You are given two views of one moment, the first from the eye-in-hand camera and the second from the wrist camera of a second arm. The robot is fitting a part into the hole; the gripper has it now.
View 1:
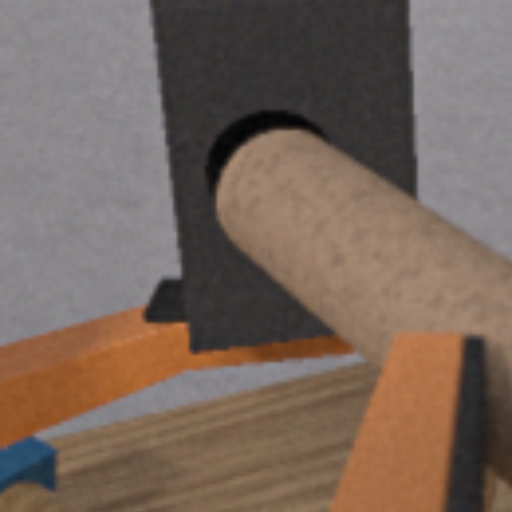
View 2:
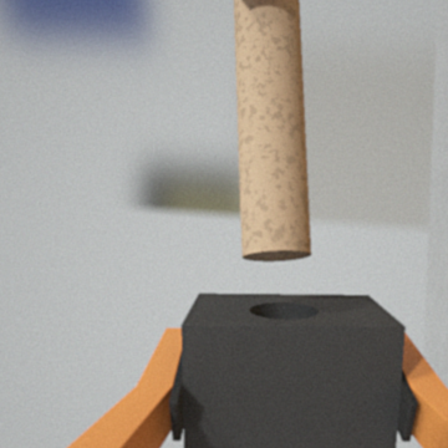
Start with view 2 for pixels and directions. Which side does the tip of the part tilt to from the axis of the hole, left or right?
Right

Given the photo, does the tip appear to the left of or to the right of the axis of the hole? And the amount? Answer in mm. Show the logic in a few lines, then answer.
Tip at (276, 256), hole at (283, 310)
Gap along the axis ≈ 11.5 mm
Pushed straight in, it lands at (275, 310)
Its miss has a component of 8.0 px left
Scale that way ≈ 4.71 px/mm
Offset = 8.0 / 4.71 = 1.7 mm
Answer: 1.7 mm left

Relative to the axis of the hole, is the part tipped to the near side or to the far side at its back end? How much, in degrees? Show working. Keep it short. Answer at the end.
If it were straight, the part would be seen about 83° from end-on
It's seen about 99° from end-on
Its back end leans 99 - 83 = 16° to the far side, so its tip points to the near side
Answer: 16 degrees to the far side
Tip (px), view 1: (282, 194)
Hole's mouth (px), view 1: (271, 170)
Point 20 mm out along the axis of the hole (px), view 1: (289, 240)
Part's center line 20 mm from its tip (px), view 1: (360, 253)
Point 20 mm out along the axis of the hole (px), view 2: (285, 215)
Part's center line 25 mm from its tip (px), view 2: (272, 140)
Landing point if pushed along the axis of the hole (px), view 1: (272, 156)

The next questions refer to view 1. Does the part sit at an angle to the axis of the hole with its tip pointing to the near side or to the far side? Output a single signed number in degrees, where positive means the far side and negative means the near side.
0

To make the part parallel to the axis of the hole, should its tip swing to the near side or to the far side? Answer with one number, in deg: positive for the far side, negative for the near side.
0
